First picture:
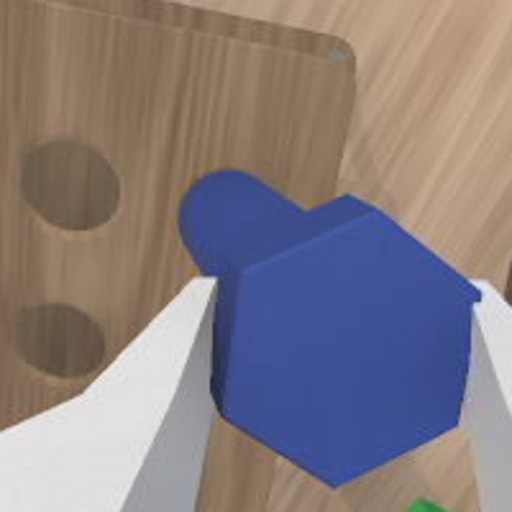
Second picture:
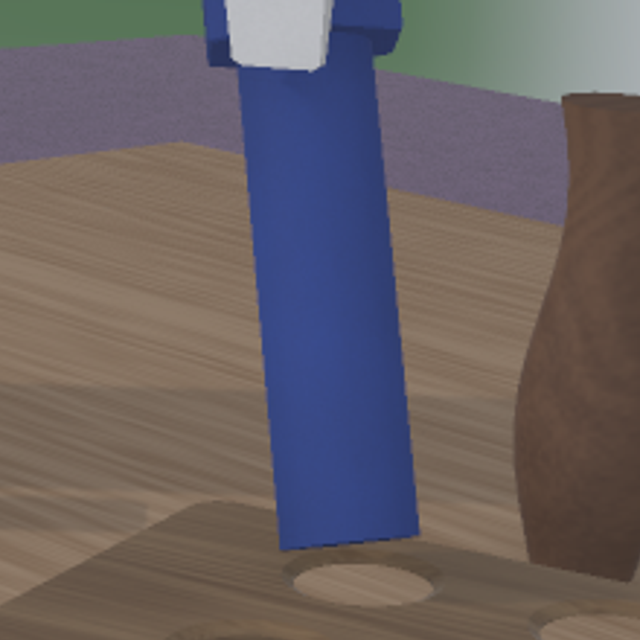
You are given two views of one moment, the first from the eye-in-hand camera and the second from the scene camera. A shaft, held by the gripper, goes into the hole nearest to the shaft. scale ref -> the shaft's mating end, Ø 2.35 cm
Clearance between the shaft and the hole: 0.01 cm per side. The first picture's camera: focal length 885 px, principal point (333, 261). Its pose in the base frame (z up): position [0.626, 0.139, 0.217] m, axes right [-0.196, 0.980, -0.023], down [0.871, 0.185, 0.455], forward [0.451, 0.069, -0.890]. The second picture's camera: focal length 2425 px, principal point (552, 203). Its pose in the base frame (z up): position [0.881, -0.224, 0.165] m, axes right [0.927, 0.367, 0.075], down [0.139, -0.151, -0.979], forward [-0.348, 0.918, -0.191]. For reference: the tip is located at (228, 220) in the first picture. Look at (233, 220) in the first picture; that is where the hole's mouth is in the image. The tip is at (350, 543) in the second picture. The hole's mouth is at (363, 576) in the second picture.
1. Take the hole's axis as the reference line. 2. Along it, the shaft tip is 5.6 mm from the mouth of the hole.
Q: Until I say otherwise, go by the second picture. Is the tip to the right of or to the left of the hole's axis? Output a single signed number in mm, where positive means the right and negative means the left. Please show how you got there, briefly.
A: Tip at (350, 543), hole at (363, 576)
Gap along the axis ≈ 5.6 mm
Pushed straight in, it lands at (348, 575)
Its miss has a component of 15.4 px to the left
Scale that way ≈ 5.98 px/mm
Offset = 15.4 / 5.98 = 2.6 mm
Final answer: -2.6
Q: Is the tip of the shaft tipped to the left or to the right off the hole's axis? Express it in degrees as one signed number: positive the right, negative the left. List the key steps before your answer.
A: Tip at (350, 543)
50 mm back along its center line: (322, 248)
If it were straight, that would be at (368, 251)
The difference has a component of 47.0 px to the left
At about 6.01 px/mm, that's 47.0 / 6.01 = 7.8 mm
Its back end leans asin(7.8 / 50) = 9° that way, so its tip points to the right
Final answer: 9
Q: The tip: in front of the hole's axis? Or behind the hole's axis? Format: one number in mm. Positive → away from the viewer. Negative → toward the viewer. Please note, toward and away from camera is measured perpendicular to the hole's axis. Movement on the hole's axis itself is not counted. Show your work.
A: The second picture: tip at (350, 543), hole at (363, 576)
The first picture: tip at (228, 220), hole at (233, 220)
Let g be the gap along the axis, d the offset away from the second picture's camera, and s the offset to the right in the second picture
s ≈ -2.6 mm
In the second picture it looks 5.4 mm out along the axis: 0.94 g + 0.34 d = 5.4
In the first picture it looks -1.1 mm across the axis (right is positive): 0.85 d + 0.53 s = -1.1
Solving: g = 5.6 mm, d = 0.3 mm
Final answer: 0.3
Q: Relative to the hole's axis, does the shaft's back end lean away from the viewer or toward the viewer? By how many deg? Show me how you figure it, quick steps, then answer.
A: If it were straight, the shaft would be seen about 71° from end-on
It's seen about 91° from end-on
Its back end leans 91 - 71 = 20° away from the viewer, so its tip points toward the viewer
Final answer: Away, 20°
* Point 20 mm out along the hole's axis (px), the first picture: (222, 257)
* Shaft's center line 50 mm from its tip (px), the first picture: (274, 268)
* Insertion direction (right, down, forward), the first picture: [0.02, -0.46, 0.89]
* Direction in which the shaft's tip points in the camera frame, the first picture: [-0.28, -0.22, 0.94]
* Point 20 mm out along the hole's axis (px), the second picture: (371, 462)
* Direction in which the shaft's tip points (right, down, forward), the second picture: [0.11, 0.98, -0.15]
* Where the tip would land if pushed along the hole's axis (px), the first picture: (231, 210)
